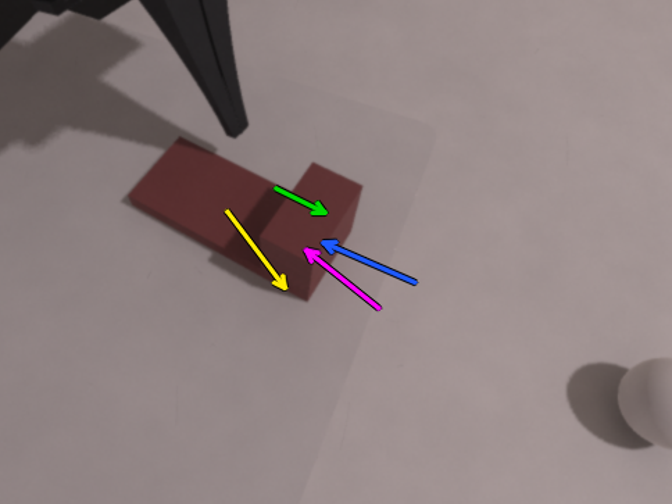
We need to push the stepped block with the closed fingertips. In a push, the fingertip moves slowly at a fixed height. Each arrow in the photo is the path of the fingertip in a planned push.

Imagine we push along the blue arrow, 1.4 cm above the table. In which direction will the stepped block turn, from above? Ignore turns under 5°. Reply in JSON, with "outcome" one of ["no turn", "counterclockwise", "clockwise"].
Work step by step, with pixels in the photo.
The push goes from (415, 282) to (323, 242).
In the photo, it goes mostly left.
The center of mass is at (268, 219).
The push's line passes through the center of mass.
Pushing left, through the center of mass, slides it with almost no turn.
Answer: {"outcome": "no turn"}
